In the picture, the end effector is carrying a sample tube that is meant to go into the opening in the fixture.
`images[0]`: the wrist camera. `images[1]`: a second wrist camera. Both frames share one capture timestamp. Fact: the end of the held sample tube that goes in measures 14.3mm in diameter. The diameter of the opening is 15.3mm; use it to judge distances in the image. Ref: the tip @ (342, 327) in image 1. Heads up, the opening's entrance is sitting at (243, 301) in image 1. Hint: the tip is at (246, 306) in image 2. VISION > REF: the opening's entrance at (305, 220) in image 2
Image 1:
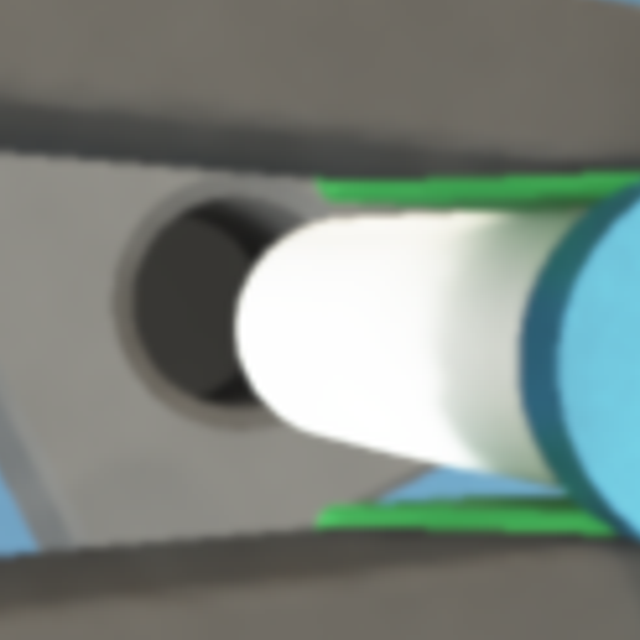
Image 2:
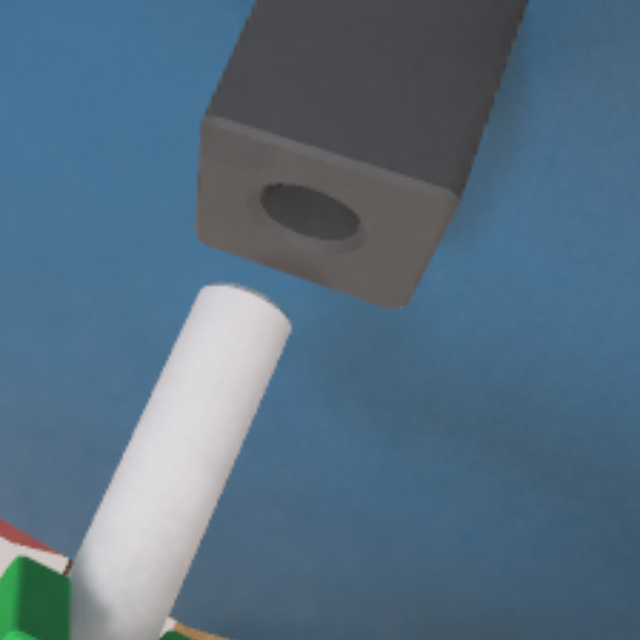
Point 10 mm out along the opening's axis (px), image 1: (268, 299)
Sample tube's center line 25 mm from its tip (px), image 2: (179, 457)
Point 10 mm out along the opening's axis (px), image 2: (283, 277)
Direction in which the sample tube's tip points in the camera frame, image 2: [0.43, -0.84, 0.32]
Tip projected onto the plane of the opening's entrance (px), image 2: (281, 221)
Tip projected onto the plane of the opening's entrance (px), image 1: (299, 328)

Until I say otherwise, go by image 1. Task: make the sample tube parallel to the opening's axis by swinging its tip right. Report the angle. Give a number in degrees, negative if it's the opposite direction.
1

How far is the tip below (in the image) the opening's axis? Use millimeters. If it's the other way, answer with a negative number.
1.9

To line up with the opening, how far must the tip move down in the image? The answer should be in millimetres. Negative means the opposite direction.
-1.9

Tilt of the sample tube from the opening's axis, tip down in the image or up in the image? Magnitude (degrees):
2° up

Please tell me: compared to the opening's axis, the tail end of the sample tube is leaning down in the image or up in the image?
Down

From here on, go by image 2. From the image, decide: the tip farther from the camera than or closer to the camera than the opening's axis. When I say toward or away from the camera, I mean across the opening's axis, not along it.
Farther

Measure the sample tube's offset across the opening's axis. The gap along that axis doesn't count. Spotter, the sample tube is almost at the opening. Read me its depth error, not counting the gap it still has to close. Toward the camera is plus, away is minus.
-3.0 mm
